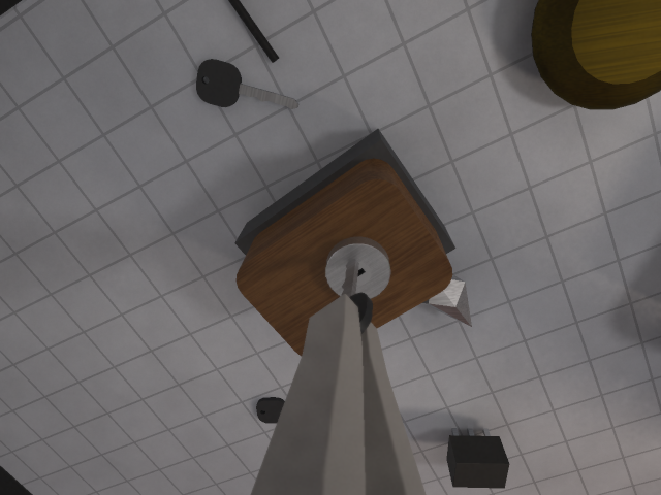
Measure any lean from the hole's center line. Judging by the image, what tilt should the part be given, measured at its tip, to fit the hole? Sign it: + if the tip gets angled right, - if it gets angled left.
-4°
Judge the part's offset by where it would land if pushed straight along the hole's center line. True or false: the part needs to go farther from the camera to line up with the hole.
True
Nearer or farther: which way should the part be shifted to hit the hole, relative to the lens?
Farther
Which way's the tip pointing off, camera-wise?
Toward the camera.
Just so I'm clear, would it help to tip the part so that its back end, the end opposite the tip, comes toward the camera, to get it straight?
Yes
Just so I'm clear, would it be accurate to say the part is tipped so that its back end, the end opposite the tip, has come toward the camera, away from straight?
No
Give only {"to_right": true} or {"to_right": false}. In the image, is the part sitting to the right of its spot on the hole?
{"to_right": false}
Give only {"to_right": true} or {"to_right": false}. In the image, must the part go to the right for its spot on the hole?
{"to_right": true}
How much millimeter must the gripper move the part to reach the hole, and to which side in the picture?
2.5 mm to the right
